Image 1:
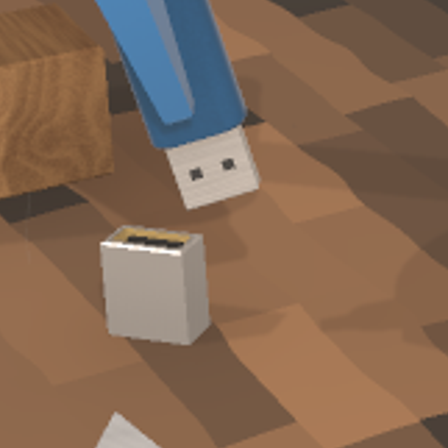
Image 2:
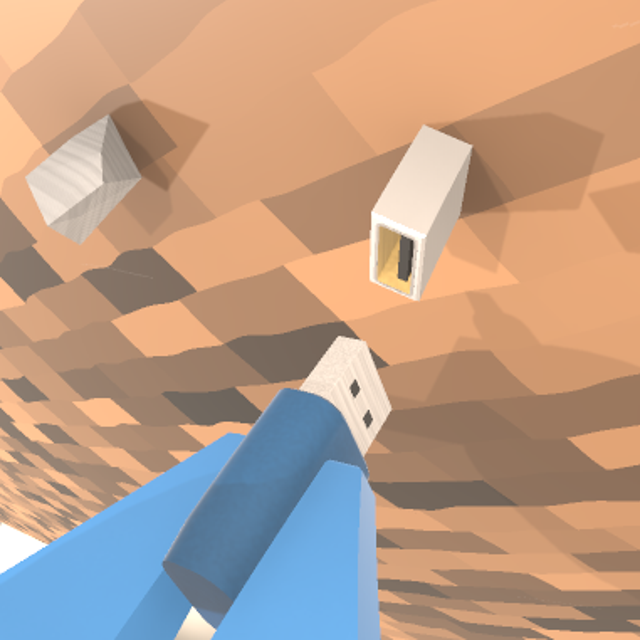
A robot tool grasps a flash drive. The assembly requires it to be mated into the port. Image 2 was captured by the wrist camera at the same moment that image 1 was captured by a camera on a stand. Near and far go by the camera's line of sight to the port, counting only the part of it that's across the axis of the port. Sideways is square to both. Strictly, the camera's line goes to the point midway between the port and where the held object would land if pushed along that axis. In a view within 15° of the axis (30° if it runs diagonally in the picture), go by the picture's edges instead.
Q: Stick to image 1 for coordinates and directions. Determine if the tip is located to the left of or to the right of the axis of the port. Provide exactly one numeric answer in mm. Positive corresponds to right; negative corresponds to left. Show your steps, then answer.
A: Tip at [223, 194], port at [151, 238]
Gap along the axis ≈ 9.6 mm
Pushed straight in, it lands at [227, 248]
Its miss has a component of 75.2 px right
Scale that way ≈ 6.28 px/mm
Offset = 75.2 / 6.28 = 12.0 mm
Answer: 12.0

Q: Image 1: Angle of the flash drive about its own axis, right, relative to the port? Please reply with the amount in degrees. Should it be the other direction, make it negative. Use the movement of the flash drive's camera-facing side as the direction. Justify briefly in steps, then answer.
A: Across its tip, its midline runs from [187, 205] to [259, 183]
Matched to the port, that would run from [192, 198] to [256, 191]
So it's rolled about 25° right
Answer: 25

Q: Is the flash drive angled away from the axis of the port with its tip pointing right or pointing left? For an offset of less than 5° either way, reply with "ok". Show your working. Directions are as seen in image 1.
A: Tip at [223, 194]
10 mm back along its center line: [204, 140]
If it were straight, that would be at [219, 137]
The difference has a component of 15.2 px left
At about 6.39 px/mm, that's 15.2 / 6.39 = 2.4 mm
Its tail end leans asin(2.4 / 10) = 14° that way, so its tip points right
Answer: Right

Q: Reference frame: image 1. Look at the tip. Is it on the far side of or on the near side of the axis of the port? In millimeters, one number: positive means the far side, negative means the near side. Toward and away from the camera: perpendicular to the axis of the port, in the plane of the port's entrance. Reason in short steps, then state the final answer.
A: Image 1: tip at [223, 194], port at [151, 238]
Image 2: tip at [365, 372], port at [394, 261]
Let g be the gap along the axis, d the offset away from image 1's camera, and s the offset to the right in image 1
s ≈ 12.0 mm
In image 1 it looks 5.6 mm out along the axis: 0.9 g + 0.43 d - 0.01 s = 5.6
In image 2 it looks 15.3 mm out along the axis: 0.85 g - 0.36 d + 0.39 s = 15.3
Solving: g = 9.6 mm, d = -6.8 mm
Answer: -6.8

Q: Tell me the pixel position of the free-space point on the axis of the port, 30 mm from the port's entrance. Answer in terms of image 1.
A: [137, 68]

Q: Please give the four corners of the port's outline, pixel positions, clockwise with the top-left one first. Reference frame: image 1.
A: [110, 240], [125, 227], [192, 236], [178, 248]

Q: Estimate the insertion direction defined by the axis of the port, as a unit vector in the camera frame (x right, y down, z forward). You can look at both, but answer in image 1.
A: [0.00, 0.95, 0.30]

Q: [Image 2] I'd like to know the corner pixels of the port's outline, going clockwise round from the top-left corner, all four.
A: [379, 224], [414, 240], [409, 294], [377, 280]

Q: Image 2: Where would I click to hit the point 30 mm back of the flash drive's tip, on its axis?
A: [256, 542]

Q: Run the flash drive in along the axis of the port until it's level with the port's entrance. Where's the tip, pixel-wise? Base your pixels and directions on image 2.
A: [391, 317]

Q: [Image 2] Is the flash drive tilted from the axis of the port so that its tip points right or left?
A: Right
